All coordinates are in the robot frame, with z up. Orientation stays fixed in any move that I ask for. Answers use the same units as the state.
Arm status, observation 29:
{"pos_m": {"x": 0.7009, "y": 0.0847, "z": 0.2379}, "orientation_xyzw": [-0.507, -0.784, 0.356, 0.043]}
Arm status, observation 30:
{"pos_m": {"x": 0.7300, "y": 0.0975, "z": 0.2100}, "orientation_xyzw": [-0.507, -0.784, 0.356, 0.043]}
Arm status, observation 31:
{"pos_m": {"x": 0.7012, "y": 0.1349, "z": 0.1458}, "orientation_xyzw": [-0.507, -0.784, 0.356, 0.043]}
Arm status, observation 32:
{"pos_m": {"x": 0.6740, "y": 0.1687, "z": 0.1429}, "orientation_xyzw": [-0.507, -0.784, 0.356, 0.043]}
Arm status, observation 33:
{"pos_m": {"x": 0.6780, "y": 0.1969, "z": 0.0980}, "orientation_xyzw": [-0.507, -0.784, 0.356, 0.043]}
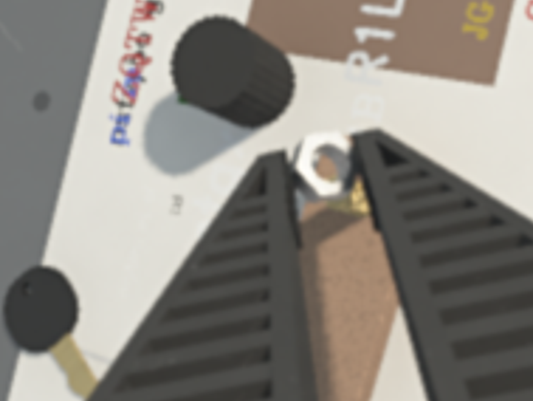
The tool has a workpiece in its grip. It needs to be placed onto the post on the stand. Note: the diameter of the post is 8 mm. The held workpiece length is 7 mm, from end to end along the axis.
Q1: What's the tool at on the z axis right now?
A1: 0.0980
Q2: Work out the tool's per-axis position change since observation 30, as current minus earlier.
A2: {"x": -0.0520, "y": 0.0994, "z": -0.1120}
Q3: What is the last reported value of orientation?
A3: [-0.507, -0.784, 0.356, 0.043]
